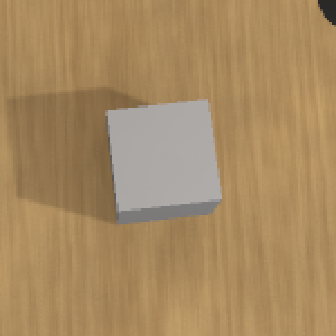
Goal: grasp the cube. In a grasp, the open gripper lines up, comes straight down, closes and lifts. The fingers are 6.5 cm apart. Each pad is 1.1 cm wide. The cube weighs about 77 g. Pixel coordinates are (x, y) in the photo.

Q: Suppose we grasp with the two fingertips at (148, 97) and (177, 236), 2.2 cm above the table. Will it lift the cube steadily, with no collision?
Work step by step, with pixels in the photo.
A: Way in: clear.
The fingers overlap it by 2.3 cm from their tips.
Width at the pads: 4.4 cm
Once gripped, the pads press on it about 5° from head-on.
Weight: about 77 g
Center of mass: (161, 164), 0.1 cm horizontally from the middle of where it's gripped
The pads can hold that.
Answer: Yes
